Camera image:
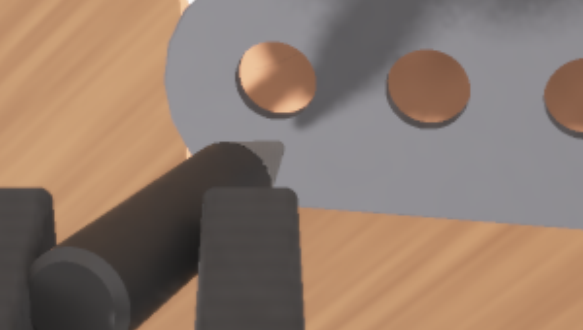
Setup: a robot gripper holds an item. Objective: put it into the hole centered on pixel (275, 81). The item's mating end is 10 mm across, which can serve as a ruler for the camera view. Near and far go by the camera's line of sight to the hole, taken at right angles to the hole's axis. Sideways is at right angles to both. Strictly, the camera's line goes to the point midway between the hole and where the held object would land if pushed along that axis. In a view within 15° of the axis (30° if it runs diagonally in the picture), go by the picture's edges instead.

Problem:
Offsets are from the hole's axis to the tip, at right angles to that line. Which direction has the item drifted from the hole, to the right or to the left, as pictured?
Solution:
It has drifted to the right.

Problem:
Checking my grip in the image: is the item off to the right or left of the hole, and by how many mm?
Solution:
Right, 4.8 mm

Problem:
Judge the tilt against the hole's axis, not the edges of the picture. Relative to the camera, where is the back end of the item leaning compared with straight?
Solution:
Toward the camera

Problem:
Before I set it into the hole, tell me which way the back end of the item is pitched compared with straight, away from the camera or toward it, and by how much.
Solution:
Toward the camera by 4°

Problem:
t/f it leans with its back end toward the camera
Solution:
true

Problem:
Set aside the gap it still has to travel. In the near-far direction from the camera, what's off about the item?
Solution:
It's too far from the camera.

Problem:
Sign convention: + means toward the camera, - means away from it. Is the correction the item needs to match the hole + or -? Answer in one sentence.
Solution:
The correction is +.

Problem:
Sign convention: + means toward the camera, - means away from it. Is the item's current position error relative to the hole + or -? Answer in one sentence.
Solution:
The error is -.

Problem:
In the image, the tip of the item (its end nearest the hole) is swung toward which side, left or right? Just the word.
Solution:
right

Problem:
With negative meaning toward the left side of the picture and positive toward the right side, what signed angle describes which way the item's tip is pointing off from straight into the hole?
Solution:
+9°

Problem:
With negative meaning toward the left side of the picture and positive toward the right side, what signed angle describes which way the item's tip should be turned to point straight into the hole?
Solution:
-9°
